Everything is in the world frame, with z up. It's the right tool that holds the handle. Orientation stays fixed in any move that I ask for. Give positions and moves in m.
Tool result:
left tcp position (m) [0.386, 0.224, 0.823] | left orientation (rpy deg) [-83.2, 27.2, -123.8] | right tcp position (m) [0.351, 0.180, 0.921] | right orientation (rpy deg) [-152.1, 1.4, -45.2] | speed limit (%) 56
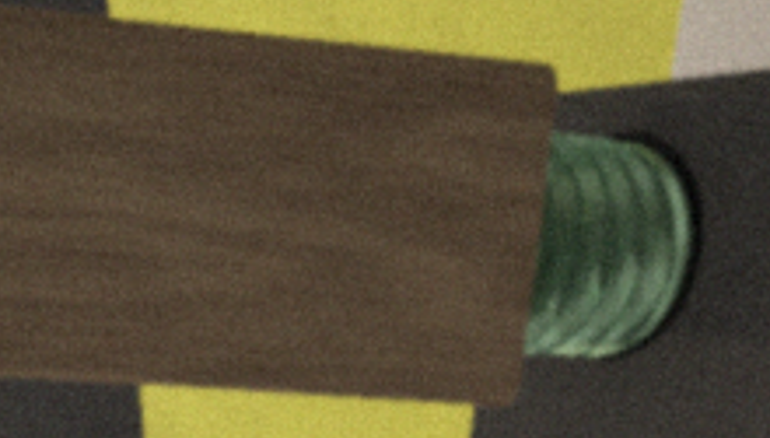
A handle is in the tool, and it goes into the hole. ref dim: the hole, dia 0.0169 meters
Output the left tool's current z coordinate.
0.823
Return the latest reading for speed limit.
56%
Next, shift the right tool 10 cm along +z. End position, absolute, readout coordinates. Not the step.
[0.351, 0.180, 1.021]
